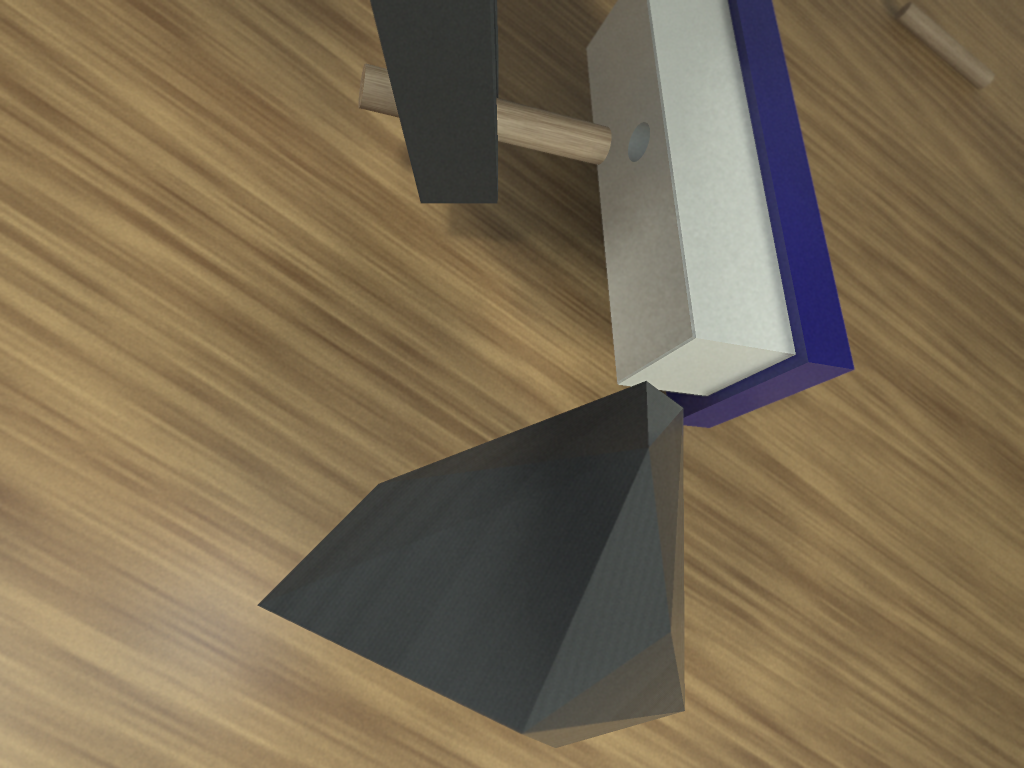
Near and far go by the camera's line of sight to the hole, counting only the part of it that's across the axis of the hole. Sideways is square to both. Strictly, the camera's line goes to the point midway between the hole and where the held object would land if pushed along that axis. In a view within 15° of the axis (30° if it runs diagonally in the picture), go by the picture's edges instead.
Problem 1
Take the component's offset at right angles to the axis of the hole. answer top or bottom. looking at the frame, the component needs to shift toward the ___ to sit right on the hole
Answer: top
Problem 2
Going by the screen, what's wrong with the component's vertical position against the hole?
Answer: It's low
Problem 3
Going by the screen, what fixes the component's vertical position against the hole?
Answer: Bring it higher
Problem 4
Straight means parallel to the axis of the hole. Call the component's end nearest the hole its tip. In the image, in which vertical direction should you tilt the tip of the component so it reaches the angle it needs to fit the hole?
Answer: Down
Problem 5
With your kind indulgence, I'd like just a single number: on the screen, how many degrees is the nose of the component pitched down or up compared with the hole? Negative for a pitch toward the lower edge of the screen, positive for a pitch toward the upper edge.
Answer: +2°
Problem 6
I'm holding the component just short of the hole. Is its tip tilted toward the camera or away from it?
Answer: Toward the camera.
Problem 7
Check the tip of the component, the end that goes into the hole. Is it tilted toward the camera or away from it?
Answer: Toward the camera
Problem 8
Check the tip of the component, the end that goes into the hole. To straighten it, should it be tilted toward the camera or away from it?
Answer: Away from it
